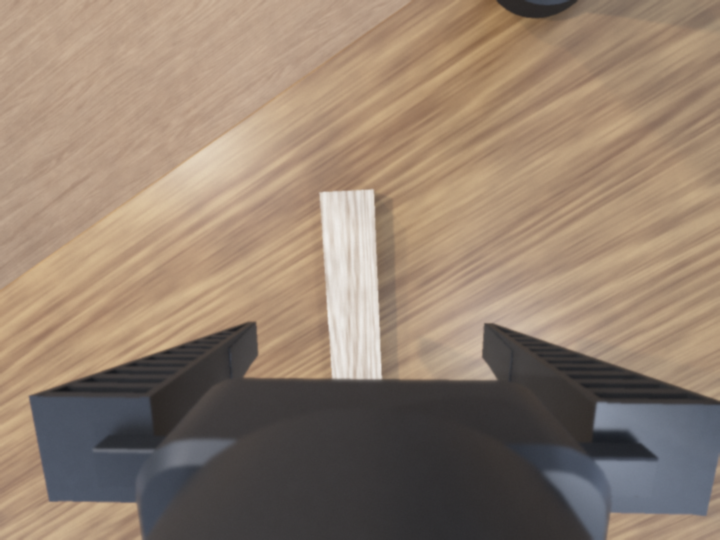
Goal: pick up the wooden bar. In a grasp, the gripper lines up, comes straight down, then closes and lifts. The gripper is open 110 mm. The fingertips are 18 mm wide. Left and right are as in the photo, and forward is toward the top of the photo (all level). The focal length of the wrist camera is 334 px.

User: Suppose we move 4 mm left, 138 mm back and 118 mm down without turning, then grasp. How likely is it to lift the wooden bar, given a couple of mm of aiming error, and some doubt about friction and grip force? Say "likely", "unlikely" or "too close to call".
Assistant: likely
